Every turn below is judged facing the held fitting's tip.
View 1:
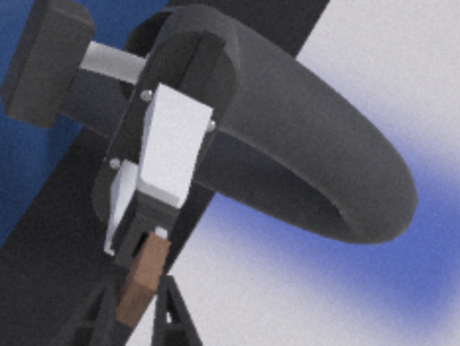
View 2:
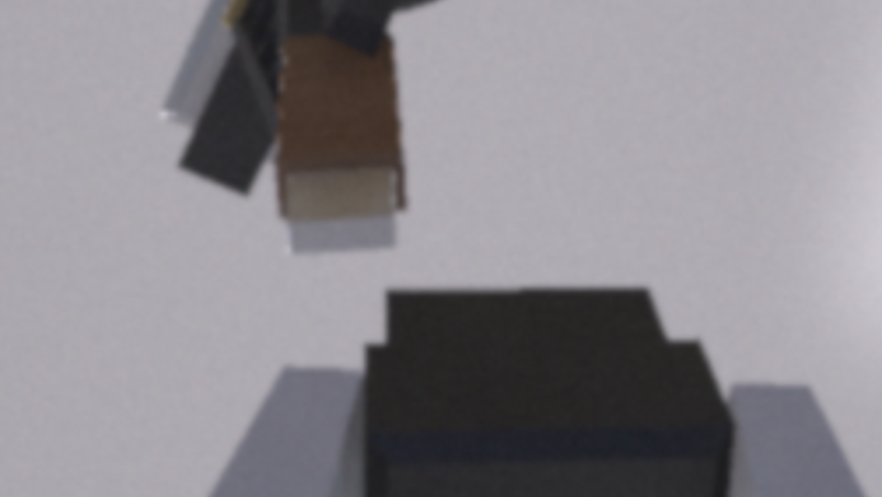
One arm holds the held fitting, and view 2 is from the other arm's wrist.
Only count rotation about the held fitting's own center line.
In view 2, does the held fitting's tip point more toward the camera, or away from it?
Toward

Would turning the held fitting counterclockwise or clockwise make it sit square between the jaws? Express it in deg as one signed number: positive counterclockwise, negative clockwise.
-29
